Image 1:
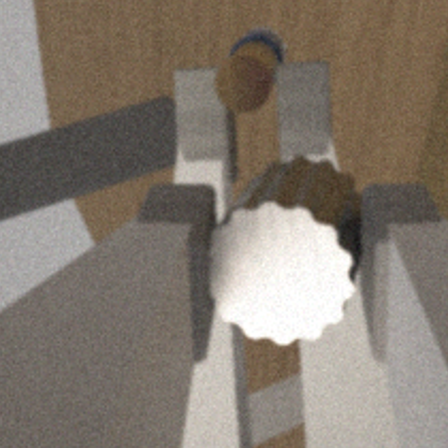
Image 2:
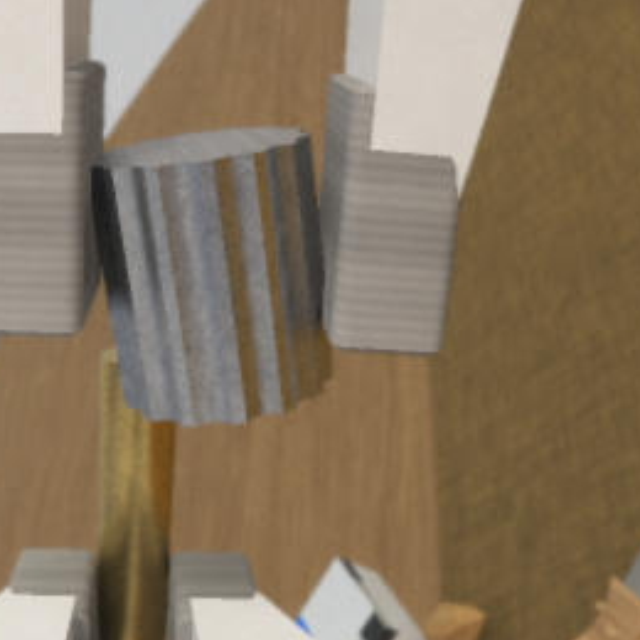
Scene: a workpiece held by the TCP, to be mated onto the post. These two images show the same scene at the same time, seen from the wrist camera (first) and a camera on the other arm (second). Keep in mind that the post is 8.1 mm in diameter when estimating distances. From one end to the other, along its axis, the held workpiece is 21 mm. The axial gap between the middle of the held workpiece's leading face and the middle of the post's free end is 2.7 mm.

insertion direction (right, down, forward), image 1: [-0.05, -0.10, 0.99]
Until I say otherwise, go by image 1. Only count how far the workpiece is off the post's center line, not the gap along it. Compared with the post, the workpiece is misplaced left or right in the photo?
Right
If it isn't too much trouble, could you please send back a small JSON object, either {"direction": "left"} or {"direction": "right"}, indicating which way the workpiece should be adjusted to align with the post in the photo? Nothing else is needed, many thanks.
{"direction": "left"}
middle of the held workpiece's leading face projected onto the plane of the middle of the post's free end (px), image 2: (226, 412)
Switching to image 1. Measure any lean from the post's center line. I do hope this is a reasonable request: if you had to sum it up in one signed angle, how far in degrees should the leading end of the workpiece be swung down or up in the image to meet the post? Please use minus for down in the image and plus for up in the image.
-5°
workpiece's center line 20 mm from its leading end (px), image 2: (197, 151)
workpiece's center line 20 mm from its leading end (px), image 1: (277, 273)
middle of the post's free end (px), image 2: (139, 355)
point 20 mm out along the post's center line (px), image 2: (146, 163)
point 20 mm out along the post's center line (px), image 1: (233, 101)
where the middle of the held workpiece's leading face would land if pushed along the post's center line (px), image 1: (304, 212)
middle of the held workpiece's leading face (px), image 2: (228, 382)
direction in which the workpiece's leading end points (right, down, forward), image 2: [0.14, 0.90, 0.40]
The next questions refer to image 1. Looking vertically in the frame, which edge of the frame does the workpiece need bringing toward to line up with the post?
The top edge
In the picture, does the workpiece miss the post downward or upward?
It misses downward in the picture.
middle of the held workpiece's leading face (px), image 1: (305, 217)
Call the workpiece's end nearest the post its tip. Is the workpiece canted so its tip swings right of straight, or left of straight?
Right
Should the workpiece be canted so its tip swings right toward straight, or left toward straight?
Left
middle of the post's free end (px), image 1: (243, 84)
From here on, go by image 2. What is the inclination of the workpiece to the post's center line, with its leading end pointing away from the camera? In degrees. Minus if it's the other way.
+5
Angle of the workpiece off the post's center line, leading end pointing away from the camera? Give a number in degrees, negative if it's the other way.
+5
